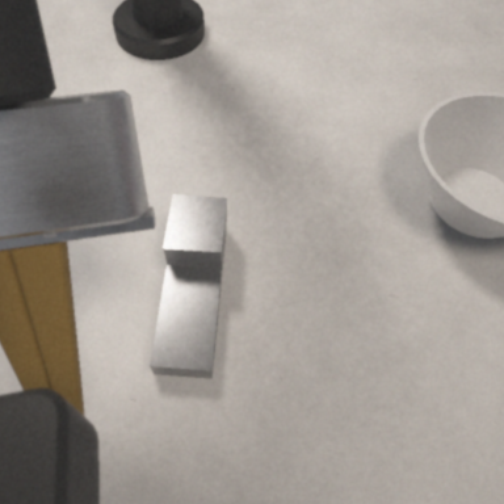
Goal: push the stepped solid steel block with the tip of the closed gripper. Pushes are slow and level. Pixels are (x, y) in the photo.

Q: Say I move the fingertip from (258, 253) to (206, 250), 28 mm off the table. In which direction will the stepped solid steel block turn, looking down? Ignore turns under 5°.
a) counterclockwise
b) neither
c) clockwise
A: a
